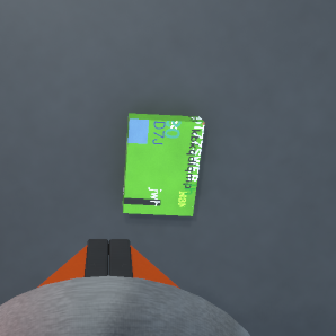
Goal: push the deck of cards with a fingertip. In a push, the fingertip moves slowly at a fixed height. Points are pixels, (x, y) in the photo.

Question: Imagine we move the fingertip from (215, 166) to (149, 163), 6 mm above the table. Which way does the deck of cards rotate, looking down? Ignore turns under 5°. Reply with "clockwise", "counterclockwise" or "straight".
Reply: straight
